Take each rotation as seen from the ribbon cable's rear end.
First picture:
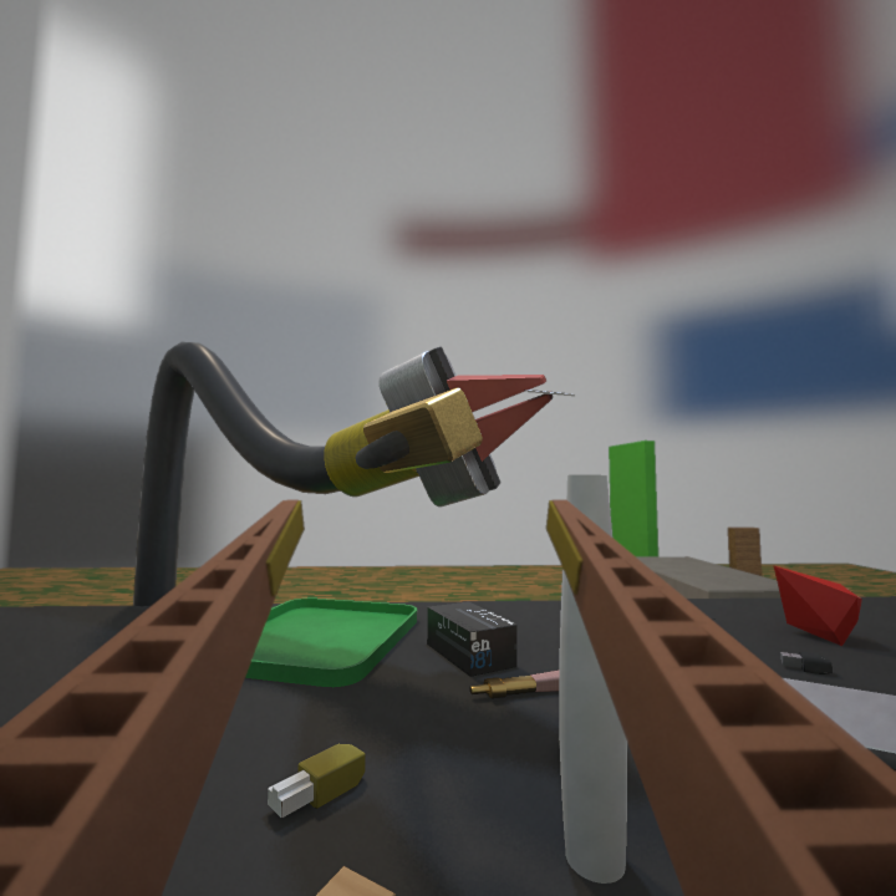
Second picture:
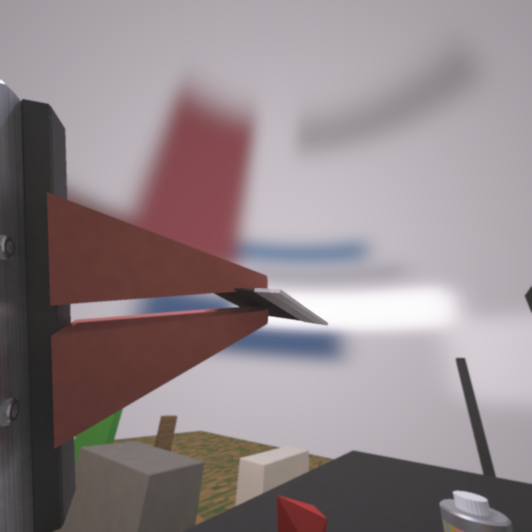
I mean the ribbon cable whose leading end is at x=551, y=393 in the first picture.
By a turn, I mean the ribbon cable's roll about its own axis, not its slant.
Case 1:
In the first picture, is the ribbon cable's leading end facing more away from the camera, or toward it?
Toward
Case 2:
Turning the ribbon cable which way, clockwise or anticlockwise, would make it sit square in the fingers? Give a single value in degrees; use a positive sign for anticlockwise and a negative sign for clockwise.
-29
